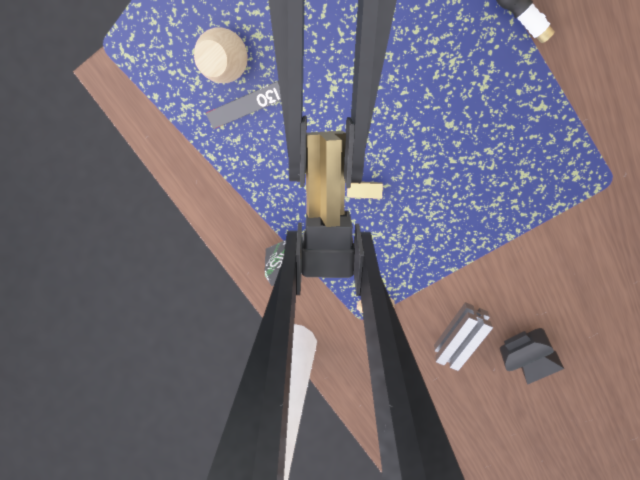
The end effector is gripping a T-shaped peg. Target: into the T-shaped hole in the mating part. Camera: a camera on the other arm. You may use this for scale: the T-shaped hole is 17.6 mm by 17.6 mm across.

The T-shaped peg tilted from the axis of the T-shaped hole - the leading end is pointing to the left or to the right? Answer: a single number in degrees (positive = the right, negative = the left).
+1

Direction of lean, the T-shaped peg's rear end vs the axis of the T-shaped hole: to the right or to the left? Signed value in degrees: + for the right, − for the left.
-1

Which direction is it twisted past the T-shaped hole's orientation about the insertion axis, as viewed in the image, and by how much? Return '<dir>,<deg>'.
counterclockwise,13

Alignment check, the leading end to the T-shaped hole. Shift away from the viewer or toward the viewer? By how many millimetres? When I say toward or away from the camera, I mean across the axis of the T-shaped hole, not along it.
Away, 2.2 mm

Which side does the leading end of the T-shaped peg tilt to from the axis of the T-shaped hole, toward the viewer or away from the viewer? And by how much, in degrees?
Away, 2°

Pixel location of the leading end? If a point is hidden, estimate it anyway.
(328,218)

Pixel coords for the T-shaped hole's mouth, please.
(328,218)

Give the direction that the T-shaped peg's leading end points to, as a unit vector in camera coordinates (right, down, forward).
[0.01, 0.89, 0.45]

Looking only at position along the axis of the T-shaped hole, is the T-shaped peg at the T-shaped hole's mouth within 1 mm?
Yes

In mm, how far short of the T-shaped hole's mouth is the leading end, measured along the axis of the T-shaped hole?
0.5 mm

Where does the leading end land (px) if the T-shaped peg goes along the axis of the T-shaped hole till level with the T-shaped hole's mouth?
(328,219)
